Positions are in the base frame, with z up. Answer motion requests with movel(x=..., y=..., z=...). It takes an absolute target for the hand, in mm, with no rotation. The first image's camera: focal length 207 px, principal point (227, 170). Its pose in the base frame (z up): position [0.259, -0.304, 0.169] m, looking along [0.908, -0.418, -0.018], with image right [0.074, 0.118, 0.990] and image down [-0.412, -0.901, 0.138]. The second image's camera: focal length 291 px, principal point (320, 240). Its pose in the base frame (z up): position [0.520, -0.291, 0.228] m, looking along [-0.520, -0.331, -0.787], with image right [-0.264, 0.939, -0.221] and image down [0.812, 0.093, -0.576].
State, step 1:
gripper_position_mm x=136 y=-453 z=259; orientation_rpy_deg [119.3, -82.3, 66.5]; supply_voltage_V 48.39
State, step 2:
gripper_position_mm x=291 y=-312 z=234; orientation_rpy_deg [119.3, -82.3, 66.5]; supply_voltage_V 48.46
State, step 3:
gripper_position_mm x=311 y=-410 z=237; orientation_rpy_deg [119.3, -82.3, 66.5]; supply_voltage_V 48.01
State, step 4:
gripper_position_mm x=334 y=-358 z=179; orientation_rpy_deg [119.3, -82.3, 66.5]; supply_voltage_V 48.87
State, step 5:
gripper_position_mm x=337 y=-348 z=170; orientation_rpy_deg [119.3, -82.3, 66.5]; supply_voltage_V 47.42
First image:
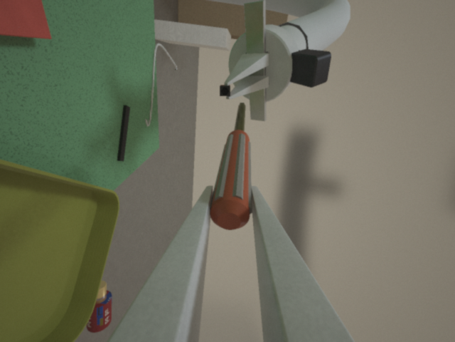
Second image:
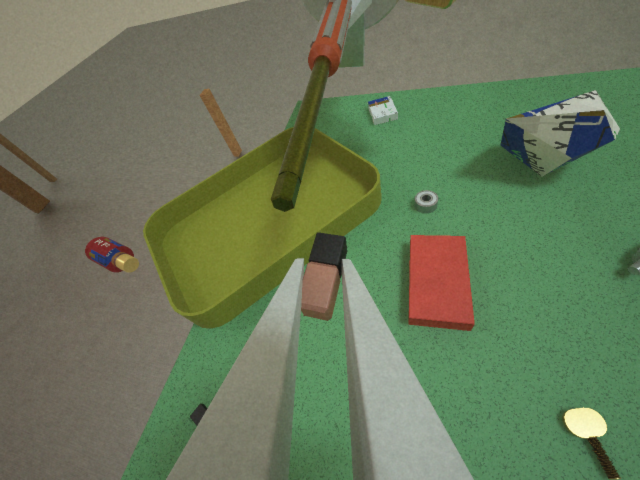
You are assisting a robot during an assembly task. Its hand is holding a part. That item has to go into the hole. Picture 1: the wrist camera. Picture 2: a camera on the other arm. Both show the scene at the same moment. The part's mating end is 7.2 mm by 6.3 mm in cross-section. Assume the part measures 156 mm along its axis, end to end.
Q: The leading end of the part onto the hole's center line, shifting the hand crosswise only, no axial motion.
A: movel(x=336, y=-337, z=152)
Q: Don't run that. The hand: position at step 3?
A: x=311 y=-410 z=237
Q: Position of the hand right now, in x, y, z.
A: x=337 y=-348 z=170
